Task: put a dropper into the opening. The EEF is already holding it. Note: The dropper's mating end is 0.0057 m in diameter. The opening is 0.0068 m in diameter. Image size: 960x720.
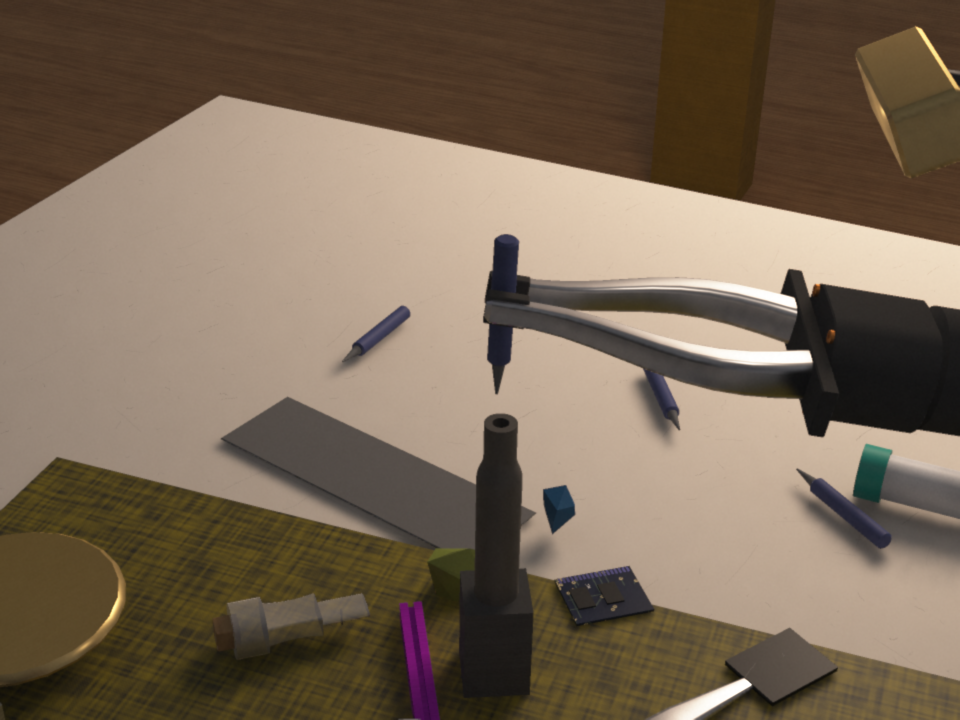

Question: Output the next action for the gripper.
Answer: Move the dropper 2.0 mm right. Then push it straight in.
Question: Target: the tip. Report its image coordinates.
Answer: (496, 393)
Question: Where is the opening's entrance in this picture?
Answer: (501, 422)
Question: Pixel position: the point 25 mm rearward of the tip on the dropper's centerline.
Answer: (500, 339)
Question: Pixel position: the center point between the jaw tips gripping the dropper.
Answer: (486, 296)
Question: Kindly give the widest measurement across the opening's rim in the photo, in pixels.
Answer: 17
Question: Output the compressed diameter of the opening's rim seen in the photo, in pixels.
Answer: 10
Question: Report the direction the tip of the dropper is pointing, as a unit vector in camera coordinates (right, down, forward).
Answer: [-0.05, 0.83, 0.55]
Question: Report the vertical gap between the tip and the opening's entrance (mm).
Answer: 13.3
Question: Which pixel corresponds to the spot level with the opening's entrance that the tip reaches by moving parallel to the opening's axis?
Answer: (495, 422)
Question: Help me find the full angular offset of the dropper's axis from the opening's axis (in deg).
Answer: 2
